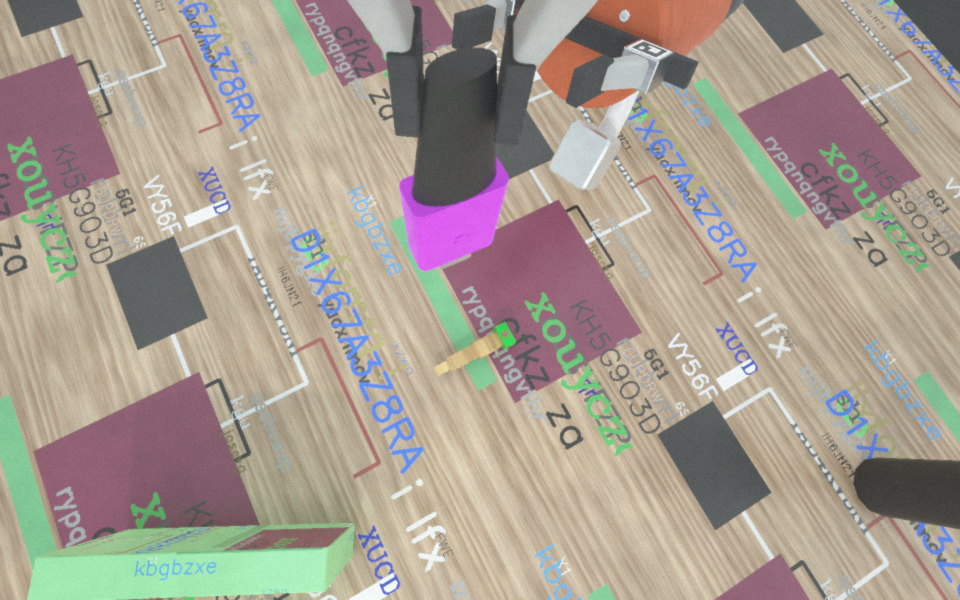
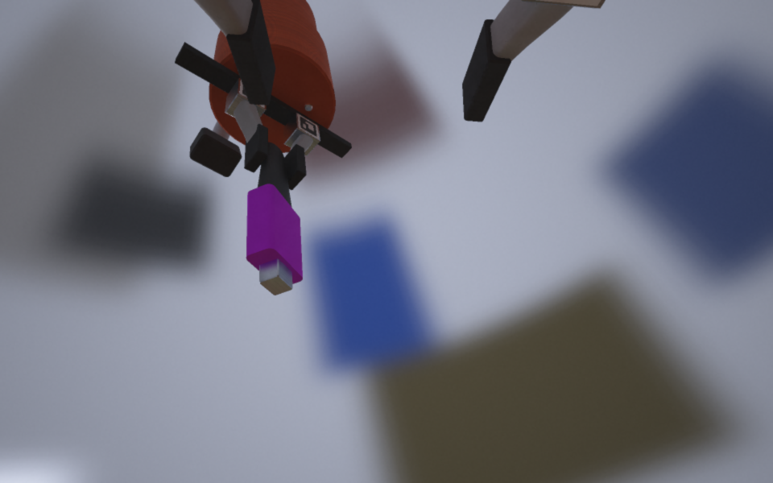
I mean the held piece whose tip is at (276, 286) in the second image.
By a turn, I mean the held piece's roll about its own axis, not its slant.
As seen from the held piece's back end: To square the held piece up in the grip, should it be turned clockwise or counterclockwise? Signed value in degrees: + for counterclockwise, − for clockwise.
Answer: -29
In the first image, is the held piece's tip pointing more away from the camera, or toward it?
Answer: Away
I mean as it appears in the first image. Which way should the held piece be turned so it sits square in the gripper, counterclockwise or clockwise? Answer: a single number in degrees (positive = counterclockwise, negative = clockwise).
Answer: -29
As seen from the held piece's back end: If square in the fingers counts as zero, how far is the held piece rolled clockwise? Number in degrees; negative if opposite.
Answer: -29
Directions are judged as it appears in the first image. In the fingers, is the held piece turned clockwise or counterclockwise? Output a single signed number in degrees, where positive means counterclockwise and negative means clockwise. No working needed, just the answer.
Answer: 29
